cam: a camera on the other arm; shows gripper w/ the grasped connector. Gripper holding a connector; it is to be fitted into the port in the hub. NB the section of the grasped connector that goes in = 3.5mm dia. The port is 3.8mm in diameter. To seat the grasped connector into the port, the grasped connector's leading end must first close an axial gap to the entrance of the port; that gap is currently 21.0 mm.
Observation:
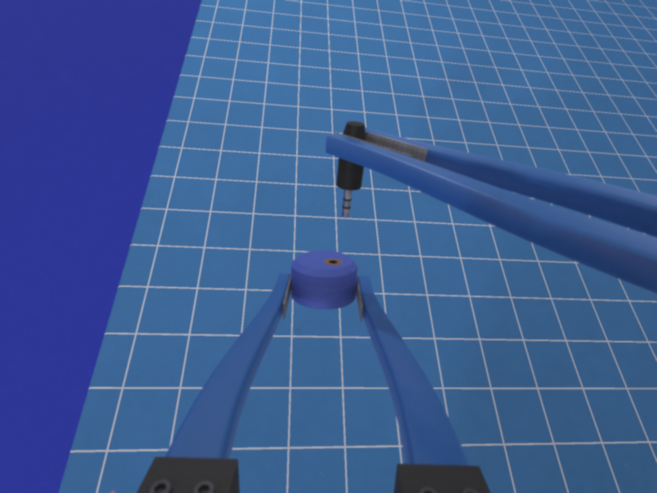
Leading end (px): (345, 216)
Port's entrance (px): (333, 262)
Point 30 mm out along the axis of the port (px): (336, 194)
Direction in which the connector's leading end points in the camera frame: [-0.08, 0.85, 0.52]
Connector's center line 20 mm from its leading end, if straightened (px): (347, 168)
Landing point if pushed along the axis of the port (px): (343, 263)
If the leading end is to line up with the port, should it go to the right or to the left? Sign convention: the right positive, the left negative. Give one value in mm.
-4.3
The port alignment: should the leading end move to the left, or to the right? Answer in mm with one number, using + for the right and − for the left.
-4.3
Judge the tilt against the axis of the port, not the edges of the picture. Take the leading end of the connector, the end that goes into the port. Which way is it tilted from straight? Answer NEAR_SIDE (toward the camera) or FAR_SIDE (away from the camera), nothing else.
FAR_SIDE
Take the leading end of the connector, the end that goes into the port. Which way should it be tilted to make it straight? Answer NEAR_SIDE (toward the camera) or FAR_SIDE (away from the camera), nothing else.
NEAR_SIDE
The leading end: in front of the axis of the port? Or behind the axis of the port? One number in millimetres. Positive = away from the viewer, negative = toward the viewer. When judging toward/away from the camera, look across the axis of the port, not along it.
-0.7
